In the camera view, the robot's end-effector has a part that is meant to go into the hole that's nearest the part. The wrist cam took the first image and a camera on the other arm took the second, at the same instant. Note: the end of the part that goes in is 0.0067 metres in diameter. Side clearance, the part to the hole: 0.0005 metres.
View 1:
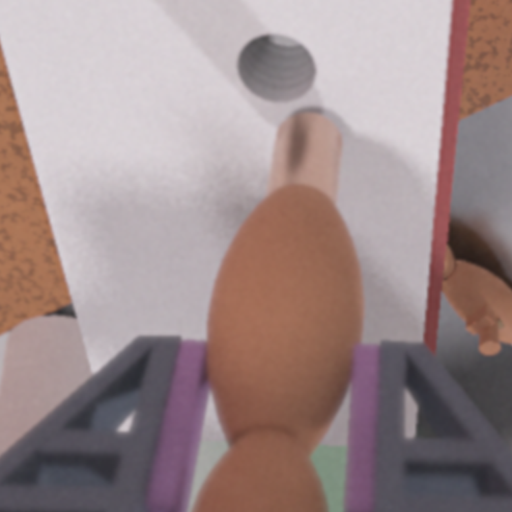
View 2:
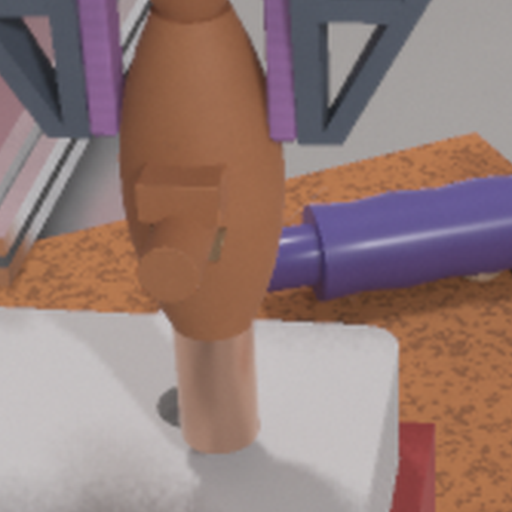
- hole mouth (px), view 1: (276, 69)
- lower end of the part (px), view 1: (309, 139)
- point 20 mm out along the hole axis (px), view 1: (253, 202)
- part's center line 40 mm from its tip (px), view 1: (267, 468)
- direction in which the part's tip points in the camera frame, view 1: [0.02, -0.73, 0.68]
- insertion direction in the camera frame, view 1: [0.02, -0.73, 0.68]
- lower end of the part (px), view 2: (220, 431)
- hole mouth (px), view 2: (200, 404)
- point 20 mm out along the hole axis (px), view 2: (185, 203)
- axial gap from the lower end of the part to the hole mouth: 2.0 mm
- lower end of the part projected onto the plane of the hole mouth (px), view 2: (221, 451)
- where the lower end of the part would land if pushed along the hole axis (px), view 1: (310, 127)
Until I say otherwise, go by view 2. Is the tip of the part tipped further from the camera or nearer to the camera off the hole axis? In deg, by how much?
0°
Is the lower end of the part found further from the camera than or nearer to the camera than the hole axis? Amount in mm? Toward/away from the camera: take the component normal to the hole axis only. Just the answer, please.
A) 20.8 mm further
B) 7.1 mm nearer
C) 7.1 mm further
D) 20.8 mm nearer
B
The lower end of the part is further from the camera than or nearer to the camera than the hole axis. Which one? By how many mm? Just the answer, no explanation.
nearer, 7.1 mm
